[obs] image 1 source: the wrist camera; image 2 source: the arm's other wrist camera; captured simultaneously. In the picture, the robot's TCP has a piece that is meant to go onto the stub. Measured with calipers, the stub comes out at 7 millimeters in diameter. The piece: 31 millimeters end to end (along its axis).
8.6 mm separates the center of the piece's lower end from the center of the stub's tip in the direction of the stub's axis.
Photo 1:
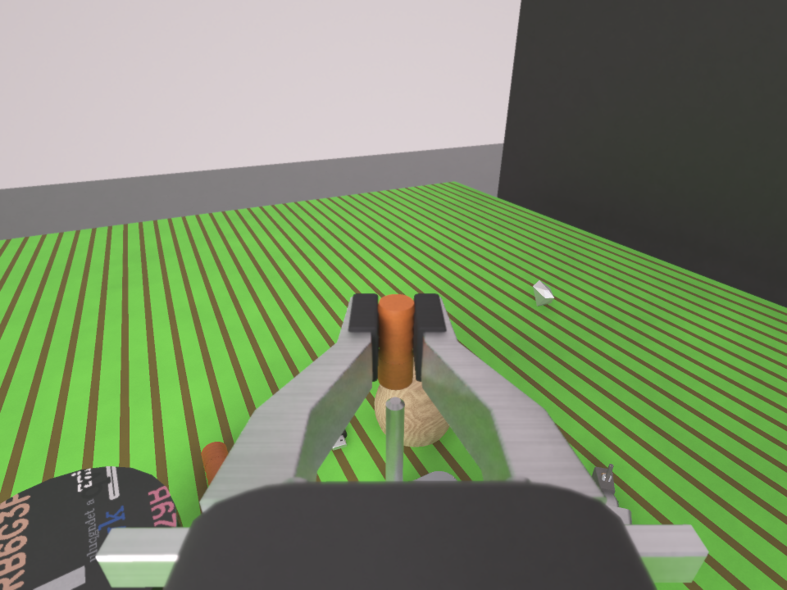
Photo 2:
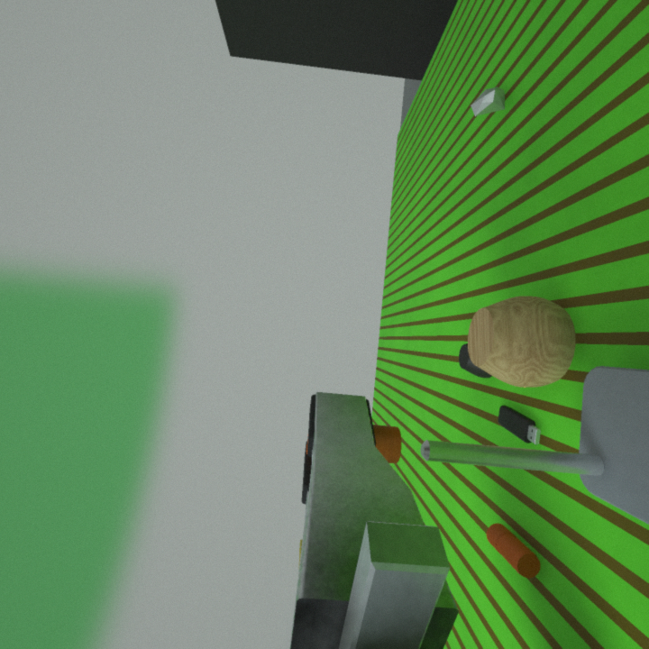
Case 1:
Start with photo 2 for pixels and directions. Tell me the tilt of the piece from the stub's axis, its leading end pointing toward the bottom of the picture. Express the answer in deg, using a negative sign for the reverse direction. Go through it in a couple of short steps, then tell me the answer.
Leading end at (397, 445)
10 mm back along its center line: (369, 442)
If it were straight, that would be at (369, 442)
The difference has a component of 0.0 px toward the bottom of the picture
At about 2.98 px/mm, that's 0.0 / 2.98 = 0.0 mm
Its tail end leans asin(0.0 / 10) = 0° that way
So: 0
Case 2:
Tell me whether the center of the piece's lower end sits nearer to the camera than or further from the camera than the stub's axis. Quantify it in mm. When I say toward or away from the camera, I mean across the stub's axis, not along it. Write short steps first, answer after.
Photo 2: leading end at (397, 445), stub at (422, 450)
Photo 1: leading end at (395, 379), stub at (395, 400)
Let g be the gap along the axis, d the offset away from photo 2's camera, and s the offset downward in photo 2
s ≈ -0.9 mm
In photo 2 it looks 8.5 mm out along the axis: 0.95 g + 0.3 d = 8.5
In photo 1 it looks 0.0 mm across the axis (right is positive): -0.68 d - 0.73 s = 0.0
Solving: g = 8.6 mm, d = 1.0 mm
So: further, 1.0 mm
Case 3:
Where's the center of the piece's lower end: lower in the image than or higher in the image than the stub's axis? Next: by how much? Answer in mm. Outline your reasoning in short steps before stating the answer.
Leading end at (397, 445), stub at (422, 450)
Gap along the axis ≈ 8.6 mm
Pushed straight on, it lands at (421, 447)
Its miss has a component of 2.8 px toward the top of the picture
Scale that way ≈ 2.99 px/mm
Offset = 2.8 / 2.99 = 0.9 mm
So: higher, 0.9 mm
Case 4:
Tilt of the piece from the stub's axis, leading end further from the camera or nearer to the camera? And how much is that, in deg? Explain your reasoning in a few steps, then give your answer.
If it were straight, the piece would be seen about 76° from end-on
It's seen about 76° from end-on
Its tail end leans 76 - 76 = 0°
So: 0°
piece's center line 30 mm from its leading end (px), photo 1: (396, 305)
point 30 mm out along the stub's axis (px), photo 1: (396, 330)
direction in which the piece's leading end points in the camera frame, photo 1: [-0.01, 0.88, 0.48]
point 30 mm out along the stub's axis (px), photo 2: (336, 442)
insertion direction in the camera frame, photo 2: [0.99, 0.10, 0.04]
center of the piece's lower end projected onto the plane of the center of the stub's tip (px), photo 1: (395, 398)
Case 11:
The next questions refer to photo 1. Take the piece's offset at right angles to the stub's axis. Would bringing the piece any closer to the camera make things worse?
No
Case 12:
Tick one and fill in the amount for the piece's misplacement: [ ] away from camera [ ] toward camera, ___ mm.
Away from camera, 1.4 mm
